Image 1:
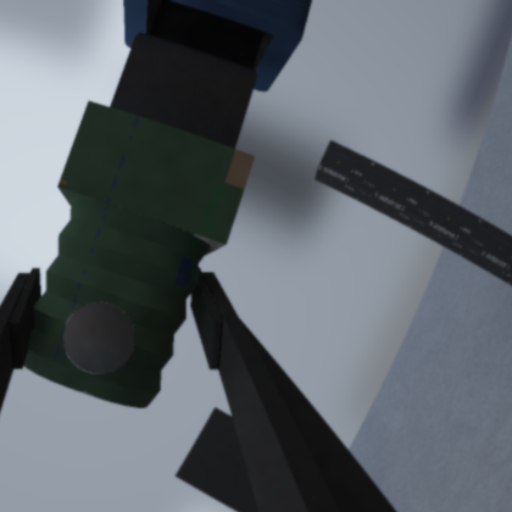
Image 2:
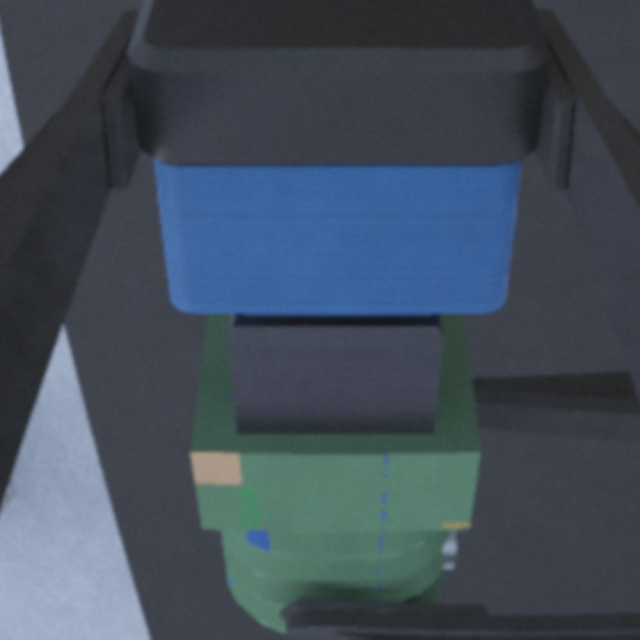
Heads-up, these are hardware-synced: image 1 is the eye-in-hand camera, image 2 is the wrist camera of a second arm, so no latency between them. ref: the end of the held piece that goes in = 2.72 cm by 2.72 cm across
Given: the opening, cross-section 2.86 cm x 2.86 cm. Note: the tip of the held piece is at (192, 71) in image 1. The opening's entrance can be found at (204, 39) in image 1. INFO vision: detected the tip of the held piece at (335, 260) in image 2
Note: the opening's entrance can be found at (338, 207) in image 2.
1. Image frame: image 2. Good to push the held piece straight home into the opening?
Yes. It's lined up and straight, so slide it straight in.
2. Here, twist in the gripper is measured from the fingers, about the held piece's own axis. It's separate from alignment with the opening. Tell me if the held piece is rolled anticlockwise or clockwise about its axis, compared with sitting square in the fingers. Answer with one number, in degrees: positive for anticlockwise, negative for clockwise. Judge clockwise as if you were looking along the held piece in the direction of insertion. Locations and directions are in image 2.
+1
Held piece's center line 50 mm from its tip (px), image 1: (124, 273)
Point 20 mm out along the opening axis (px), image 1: (179, 113)
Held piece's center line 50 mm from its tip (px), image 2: (335, 485)
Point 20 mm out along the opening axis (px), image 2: (338, 317)
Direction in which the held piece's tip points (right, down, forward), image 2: [0.00, -0.86, -0.52]
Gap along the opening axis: 8.9 mm
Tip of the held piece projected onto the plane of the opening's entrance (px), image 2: (335, 209)
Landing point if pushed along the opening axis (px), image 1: (202, 39)
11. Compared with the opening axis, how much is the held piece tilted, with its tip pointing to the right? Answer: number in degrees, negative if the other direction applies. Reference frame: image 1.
0
